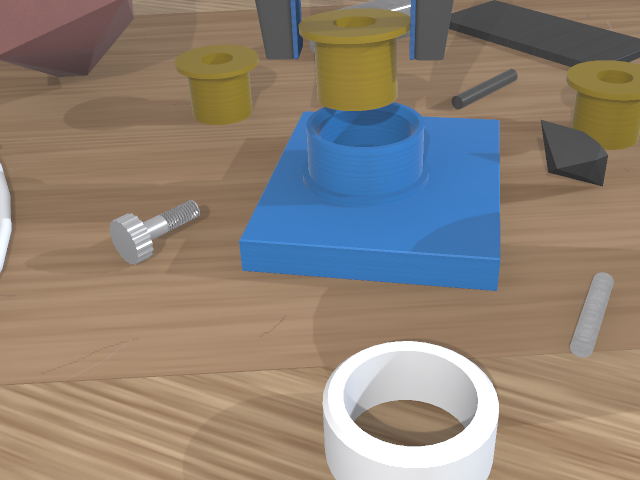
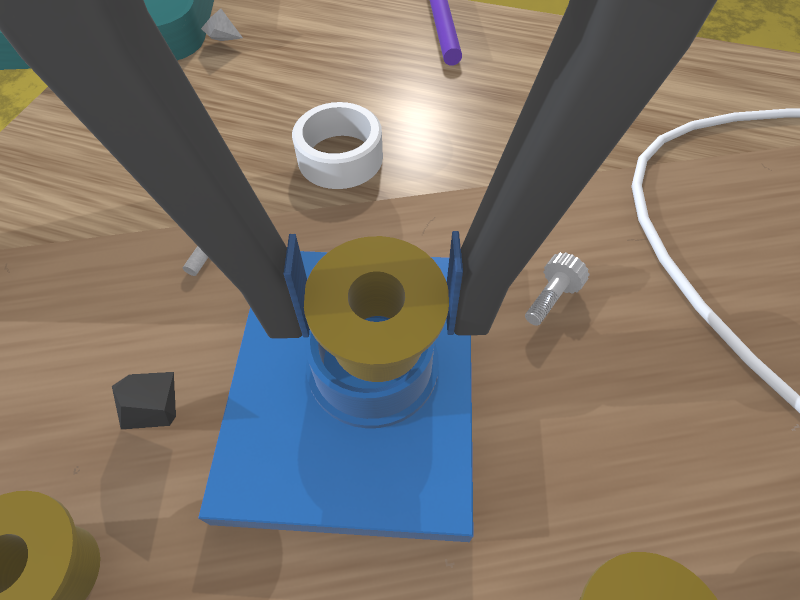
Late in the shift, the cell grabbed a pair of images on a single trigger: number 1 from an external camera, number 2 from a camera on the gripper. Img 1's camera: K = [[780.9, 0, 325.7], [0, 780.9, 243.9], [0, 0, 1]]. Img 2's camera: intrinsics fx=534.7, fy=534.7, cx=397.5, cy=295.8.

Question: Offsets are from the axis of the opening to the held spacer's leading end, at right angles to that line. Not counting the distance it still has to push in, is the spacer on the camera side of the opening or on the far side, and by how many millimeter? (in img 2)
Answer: On the camera side, 4 mm.

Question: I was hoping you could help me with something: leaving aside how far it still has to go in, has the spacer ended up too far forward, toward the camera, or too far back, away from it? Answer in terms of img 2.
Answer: forward

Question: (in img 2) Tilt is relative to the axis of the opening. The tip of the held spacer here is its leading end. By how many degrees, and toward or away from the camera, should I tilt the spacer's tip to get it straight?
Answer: 4 degrees, toward the camera.

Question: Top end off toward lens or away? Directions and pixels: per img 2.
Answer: toward

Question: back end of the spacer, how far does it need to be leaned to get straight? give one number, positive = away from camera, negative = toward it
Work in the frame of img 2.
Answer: +4°

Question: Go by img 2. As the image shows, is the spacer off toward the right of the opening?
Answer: Yes
